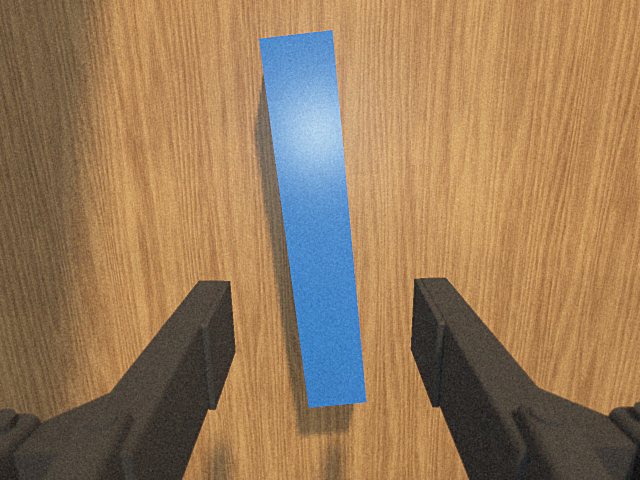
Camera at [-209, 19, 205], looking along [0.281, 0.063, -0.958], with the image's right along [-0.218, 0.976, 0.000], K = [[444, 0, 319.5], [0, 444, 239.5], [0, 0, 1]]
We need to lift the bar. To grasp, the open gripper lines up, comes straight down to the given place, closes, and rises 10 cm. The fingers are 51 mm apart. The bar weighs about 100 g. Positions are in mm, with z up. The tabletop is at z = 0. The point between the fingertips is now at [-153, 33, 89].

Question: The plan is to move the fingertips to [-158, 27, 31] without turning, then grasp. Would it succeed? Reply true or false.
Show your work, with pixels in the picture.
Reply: Open fingertips: [249, 239] and [374, 237]
Their height above the table: 31 mm
Way in: clear.
Between the pads: nothing. They close 5 mm short of it.
Answer: false

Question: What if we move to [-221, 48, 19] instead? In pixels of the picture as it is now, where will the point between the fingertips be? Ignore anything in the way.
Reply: [397, 90]

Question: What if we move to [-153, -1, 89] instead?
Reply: [204, 291]

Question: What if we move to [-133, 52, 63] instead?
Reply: [361, 343]

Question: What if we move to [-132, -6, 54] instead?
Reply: [206, 301]

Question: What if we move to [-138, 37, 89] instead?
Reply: [324, 362]

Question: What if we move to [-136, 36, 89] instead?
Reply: [320, 369]

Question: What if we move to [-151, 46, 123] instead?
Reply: [382, 406]

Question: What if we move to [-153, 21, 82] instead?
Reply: [283, 296]
